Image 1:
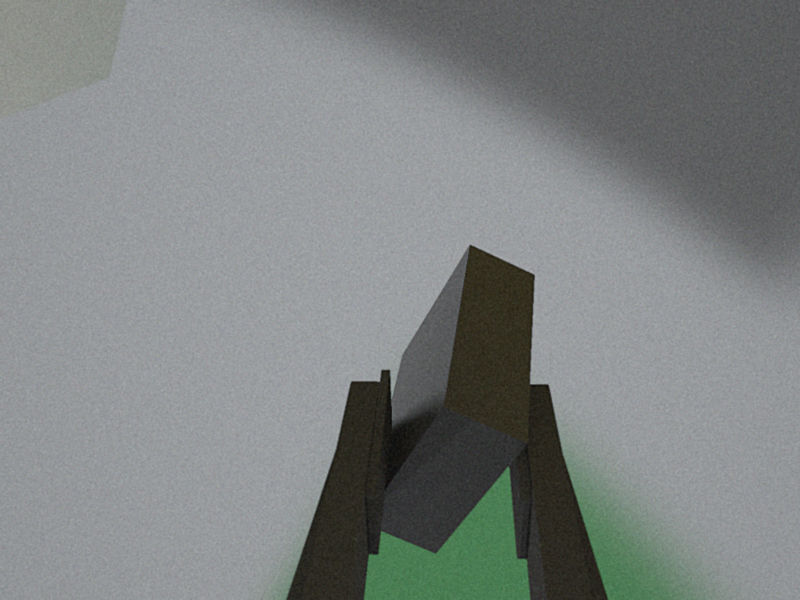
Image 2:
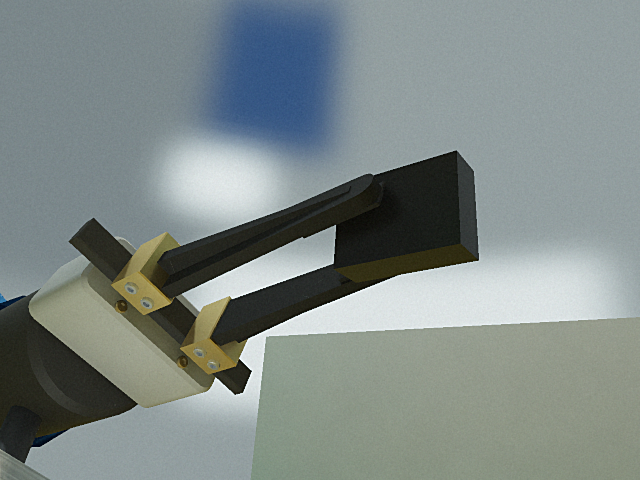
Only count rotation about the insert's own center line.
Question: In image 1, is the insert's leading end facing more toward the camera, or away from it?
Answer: Away
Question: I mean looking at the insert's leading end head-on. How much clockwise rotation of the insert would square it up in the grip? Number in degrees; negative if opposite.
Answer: 25
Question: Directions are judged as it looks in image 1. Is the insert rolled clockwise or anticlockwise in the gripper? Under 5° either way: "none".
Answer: Clockwise
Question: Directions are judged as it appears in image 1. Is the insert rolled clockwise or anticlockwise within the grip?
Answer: Clockwise
